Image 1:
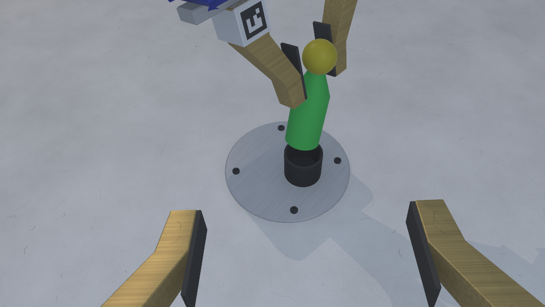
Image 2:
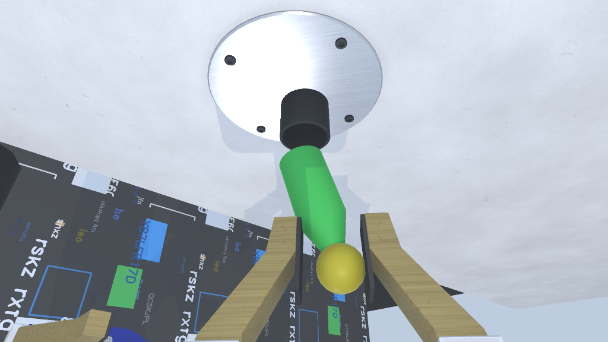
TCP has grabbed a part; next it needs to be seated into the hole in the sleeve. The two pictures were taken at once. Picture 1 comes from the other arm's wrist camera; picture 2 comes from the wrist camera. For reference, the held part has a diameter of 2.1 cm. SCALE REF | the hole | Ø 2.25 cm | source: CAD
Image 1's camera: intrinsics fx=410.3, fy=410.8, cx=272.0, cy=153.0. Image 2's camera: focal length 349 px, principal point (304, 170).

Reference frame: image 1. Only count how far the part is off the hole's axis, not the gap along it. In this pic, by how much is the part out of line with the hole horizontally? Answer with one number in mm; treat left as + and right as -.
+1.5 mm
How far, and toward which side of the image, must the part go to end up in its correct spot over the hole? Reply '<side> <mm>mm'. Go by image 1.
right 1.5mm
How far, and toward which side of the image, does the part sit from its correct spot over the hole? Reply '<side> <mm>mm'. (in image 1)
left 1.5mm
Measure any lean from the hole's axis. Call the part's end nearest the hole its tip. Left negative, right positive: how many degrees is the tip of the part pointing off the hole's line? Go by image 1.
-7°
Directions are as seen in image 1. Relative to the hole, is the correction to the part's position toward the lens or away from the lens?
Away from the lens
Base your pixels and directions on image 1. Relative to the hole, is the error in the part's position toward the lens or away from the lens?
Toward the lens
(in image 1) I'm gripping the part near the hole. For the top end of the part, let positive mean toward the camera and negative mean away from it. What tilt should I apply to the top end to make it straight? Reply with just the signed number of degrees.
15
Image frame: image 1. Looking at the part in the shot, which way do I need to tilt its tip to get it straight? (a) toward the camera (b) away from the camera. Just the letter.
b
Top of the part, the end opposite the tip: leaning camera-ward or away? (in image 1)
Away
